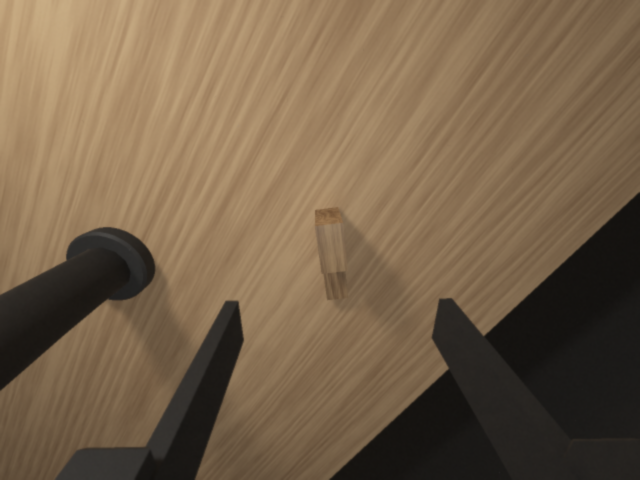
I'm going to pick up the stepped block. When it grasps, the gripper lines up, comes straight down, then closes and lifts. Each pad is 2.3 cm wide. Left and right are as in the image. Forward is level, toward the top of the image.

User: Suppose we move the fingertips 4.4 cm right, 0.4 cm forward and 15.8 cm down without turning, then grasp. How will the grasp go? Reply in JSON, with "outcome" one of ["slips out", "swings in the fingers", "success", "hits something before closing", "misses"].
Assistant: {"outcome": "hits something before closing"}

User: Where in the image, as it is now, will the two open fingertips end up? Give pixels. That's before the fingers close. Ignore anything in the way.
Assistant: (324, 216) and (413, 215)

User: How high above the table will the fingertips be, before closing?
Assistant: 3.3 cm

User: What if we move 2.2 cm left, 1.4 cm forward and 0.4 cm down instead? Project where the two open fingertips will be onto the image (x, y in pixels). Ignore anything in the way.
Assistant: (193, 291) and (390, 289)

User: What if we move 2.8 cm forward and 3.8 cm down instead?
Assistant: (253, 236) and (414, 235)
